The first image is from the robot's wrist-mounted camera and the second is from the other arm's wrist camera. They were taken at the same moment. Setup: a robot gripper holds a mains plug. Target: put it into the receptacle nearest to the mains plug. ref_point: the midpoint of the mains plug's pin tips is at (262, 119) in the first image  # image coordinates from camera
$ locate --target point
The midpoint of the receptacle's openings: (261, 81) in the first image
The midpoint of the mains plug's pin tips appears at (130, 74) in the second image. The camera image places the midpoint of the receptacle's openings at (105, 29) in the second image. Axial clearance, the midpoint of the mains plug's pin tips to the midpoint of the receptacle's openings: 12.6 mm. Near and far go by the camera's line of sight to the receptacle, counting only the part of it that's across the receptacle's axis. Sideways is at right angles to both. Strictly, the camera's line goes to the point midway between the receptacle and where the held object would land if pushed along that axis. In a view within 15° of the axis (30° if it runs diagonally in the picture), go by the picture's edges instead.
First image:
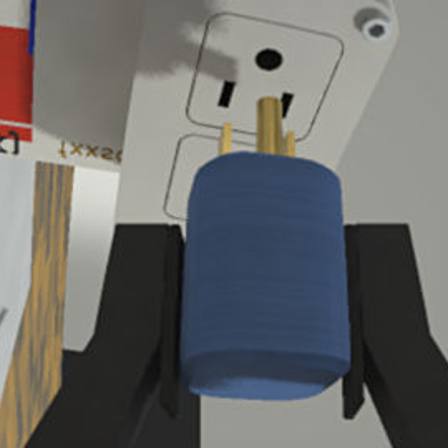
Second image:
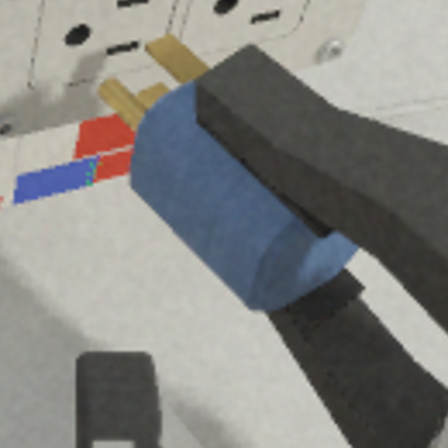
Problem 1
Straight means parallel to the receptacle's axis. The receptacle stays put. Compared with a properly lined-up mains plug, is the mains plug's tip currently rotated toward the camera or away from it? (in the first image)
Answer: The tip is rotated 12.7° toward the camera.
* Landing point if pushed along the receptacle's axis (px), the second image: (103, 30)
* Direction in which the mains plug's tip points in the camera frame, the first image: [0.00, -0.91, 0.41]
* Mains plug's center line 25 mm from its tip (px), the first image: (262, 235)
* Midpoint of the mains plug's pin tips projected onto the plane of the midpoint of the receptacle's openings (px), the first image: (261, 80)
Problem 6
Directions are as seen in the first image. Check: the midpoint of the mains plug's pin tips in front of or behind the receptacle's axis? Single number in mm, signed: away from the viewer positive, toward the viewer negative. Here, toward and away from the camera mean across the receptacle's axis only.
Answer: 0
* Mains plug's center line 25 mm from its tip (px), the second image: (216, 156)
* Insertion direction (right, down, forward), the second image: [-0.37, -0.73, 0.57]
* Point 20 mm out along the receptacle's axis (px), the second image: (149, 100)
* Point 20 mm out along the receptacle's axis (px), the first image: (262, 147)
